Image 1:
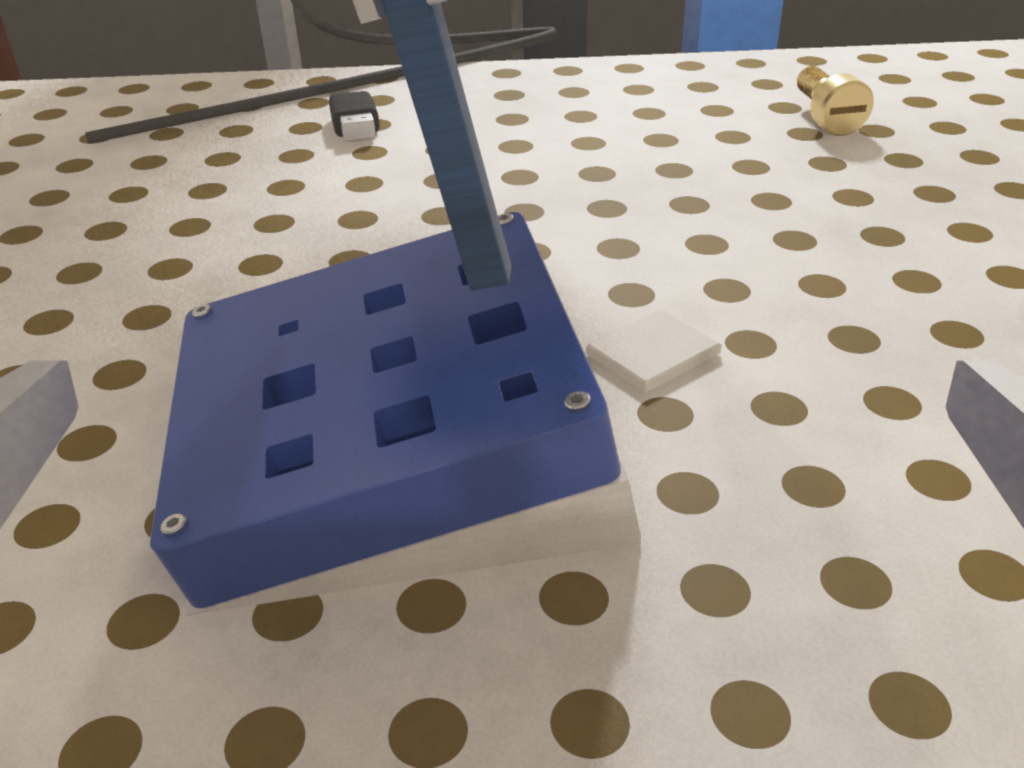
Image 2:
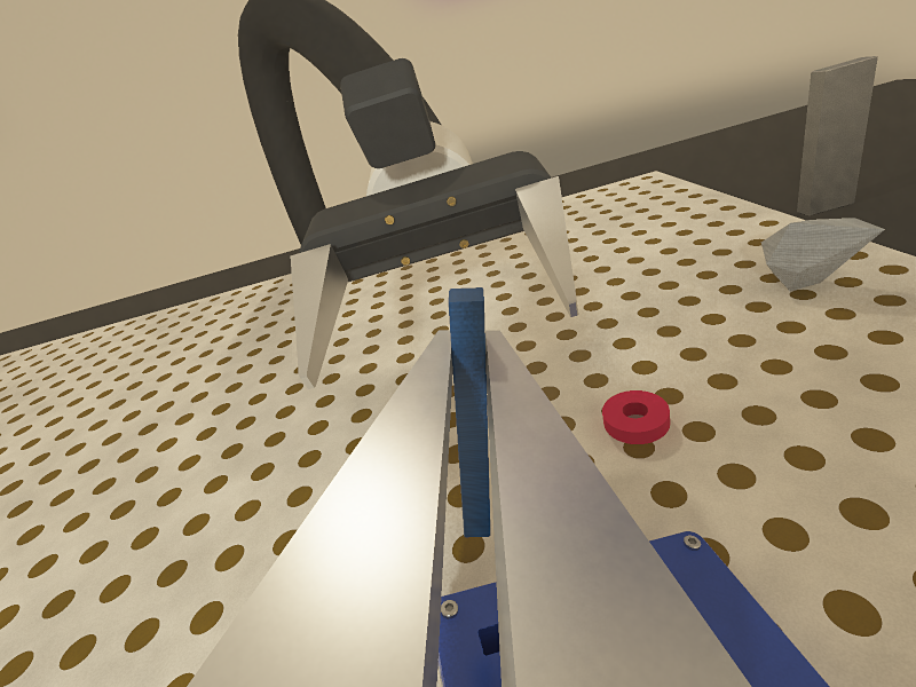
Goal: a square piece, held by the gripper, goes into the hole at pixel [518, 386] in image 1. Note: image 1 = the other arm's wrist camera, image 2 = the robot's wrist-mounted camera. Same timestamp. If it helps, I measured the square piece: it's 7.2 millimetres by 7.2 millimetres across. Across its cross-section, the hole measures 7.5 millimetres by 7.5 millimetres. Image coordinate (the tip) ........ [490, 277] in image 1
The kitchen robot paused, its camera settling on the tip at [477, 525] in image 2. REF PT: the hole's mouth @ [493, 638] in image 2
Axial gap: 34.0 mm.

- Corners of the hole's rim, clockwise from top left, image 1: [497, 381], [531, 370], [538, 391], [504, 401]
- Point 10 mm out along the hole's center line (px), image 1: [507, 349]
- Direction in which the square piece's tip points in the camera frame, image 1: [0.23, 0.77, 0.59]
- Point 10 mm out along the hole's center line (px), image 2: [492, 617]
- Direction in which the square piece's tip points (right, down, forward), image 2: [0.04, 0.88, 0.47]
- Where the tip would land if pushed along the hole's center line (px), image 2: [481, 604]
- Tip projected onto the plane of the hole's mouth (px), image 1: [530, 416]

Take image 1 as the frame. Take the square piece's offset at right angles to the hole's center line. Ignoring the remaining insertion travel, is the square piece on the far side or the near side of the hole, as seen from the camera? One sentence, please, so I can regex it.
It is on the near side.

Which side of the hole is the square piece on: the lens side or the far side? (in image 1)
the lens side

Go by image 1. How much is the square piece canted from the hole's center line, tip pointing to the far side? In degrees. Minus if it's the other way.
-1

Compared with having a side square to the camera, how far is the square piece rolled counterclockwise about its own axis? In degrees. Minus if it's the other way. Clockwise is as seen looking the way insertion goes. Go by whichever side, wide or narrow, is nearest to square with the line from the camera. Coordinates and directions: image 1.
-13

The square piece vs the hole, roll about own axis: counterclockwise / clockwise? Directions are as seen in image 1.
Clockwise

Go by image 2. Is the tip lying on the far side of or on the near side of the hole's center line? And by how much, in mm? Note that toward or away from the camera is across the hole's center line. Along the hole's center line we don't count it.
Far side, 10.4 mm

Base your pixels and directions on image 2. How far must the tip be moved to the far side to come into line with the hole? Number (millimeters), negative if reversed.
-10.4

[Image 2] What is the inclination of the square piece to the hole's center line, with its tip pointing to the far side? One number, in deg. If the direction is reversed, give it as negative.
+1

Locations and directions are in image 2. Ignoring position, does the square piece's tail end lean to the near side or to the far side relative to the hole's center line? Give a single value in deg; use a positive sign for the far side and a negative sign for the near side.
-1
